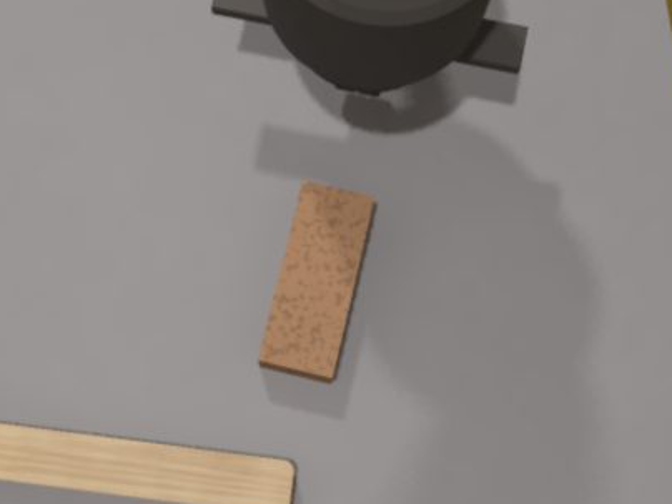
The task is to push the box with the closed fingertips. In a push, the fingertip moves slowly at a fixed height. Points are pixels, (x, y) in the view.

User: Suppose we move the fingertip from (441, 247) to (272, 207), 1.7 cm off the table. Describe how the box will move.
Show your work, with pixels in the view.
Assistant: In the view, it goes mostly left.
The center of mass is at (316, 283). Projected to the push's height, it's at (317, 279).
The push's line passes above the center of mass.
Pushing left, above the center of mass, turns it counterclockwise.
Answer: It slides, and turns counterclockwise by about 55° (seen from above).
